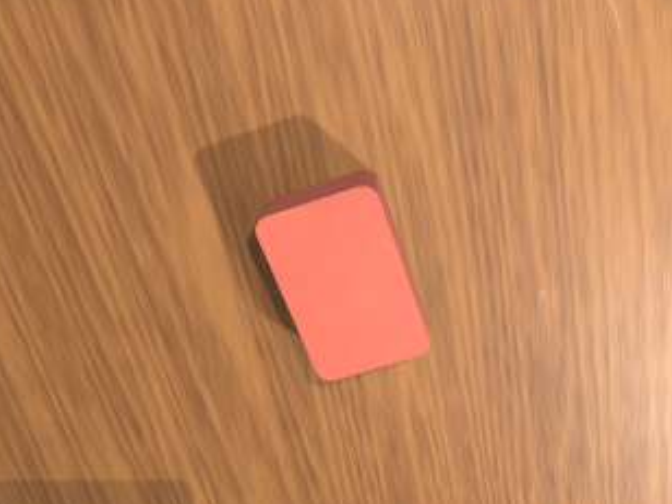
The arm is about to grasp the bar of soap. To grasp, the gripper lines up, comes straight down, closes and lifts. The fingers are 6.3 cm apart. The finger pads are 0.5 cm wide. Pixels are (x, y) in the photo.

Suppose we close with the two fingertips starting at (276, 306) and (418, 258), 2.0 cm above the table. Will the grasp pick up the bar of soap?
Yes.
